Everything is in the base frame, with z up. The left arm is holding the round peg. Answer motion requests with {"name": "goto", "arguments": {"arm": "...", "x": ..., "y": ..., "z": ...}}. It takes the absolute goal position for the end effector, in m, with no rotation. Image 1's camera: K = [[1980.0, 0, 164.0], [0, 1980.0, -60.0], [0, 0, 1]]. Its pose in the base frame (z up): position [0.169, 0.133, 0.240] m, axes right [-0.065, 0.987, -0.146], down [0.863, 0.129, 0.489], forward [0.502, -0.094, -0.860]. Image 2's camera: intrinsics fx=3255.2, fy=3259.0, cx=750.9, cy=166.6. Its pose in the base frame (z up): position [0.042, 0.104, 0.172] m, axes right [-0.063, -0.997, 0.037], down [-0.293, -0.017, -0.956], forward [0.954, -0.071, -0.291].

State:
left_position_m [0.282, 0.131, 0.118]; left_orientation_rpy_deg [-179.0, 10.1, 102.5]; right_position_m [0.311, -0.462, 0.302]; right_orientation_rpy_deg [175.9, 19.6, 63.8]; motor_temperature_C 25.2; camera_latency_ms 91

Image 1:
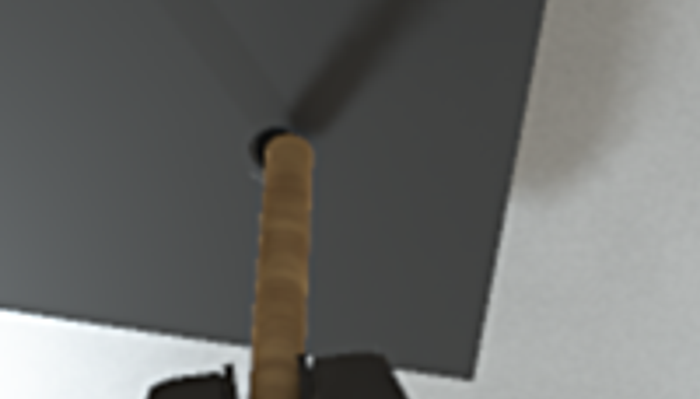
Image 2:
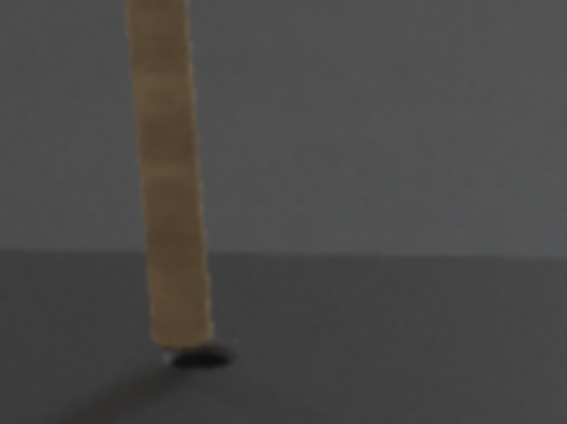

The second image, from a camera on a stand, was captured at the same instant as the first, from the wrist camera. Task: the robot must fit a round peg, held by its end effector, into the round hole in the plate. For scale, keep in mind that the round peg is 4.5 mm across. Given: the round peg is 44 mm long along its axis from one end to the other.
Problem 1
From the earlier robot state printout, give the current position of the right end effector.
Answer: [0.311, -0.462, 0.302]
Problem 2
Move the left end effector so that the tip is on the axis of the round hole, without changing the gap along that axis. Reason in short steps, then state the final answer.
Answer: Now at [0.282, 0.131, 0.118]
Move by [0.001, -0.001, 0.000]
x: 0.282 + 0.001 = 0.283
y: 0.131 - 0.001 = 0.130
z: 0.118 + 0.000 = 0.118
Final answer: {"name": "goto", "arguments": {"arm": "left", "x": 0.283, "y": 0.130, "z": 0.118}}
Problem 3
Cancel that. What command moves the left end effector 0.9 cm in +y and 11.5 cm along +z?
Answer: {"name": "goto", "arguments": {"arm": "left", "x": 0.282, "y": 0.140, "z": 0.233}}
